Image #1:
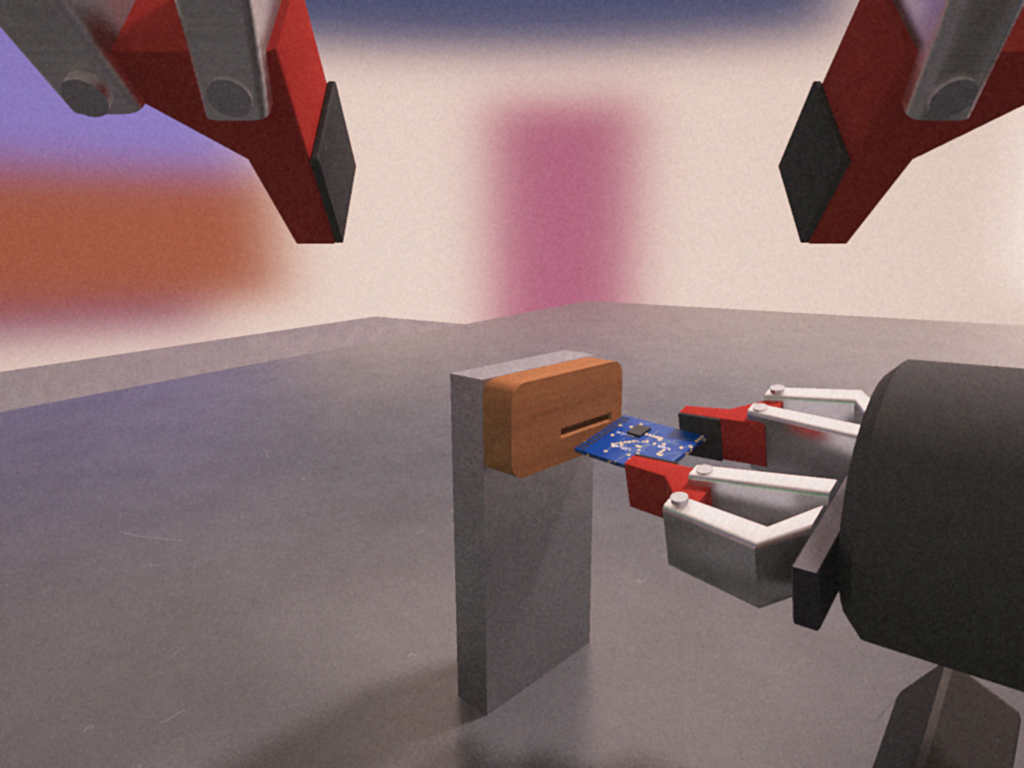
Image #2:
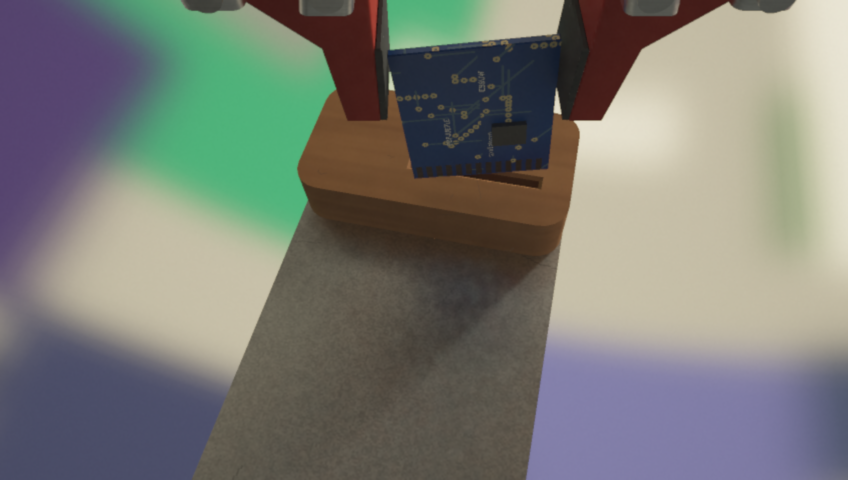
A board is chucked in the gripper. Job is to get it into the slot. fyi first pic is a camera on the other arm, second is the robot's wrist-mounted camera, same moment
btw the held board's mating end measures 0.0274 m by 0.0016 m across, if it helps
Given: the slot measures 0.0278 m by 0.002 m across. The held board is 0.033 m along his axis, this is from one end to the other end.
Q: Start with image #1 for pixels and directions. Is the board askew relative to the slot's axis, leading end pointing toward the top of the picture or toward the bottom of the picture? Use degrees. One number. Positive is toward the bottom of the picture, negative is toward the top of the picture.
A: -2
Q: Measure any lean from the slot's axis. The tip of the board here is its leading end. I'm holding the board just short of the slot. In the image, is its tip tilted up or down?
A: Up
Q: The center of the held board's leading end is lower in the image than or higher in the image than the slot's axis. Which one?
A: lower
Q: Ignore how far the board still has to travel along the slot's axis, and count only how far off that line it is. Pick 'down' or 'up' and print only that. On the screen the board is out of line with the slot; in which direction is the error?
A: down
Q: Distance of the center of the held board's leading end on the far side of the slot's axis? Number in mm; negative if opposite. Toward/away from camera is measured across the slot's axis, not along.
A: +2.5
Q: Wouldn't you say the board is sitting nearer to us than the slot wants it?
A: No
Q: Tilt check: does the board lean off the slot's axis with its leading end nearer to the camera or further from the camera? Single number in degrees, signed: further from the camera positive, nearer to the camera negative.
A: +3
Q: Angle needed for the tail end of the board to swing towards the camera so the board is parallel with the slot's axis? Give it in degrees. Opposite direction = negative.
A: -3
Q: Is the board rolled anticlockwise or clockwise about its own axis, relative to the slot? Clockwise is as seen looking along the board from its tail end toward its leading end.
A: anticlockwise
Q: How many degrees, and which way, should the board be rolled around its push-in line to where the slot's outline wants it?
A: 14° clockwise.
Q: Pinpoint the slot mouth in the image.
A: (587, 424)
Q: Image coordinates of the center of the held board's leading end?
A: (599, 432)
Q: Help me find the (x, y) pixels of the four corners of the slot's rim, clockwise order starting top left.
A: (562, 430), (610, 414), (610, 419), (562, 435)
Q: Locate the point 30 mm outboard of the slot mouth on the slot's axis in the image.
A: (662, 441)
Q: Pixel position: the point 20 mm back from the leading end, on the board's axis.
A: (647, 446)
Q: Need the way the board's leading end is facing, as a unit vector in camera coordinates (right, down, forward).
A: [-0.69, -0.18, 0.70]
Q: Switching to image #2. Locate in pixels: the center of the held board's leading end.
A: (480, 171)
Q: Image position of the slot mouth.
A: (474, 172)
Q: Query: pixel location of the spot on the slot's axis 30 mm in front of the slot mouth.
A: (476, 65)
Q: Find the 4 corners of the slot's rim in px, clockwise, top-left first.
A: (412, 159), (539, 179), (538, 186), (410, 166)
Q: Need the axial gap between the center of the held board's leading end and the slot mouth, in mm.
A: 4.1
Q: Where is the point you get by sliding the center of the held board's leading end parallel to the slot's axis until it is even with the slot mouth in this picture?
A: (479, 183)
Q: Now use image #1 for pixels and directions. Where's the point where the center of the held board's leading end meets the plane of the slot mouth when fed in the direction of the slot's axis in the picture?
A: (590, 430)
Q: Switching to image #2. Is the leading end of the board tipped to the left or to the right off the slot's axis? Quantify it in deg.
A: 3° right
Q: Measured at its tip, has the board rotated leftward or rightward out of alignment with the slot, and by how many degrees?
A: Rightward, 3°
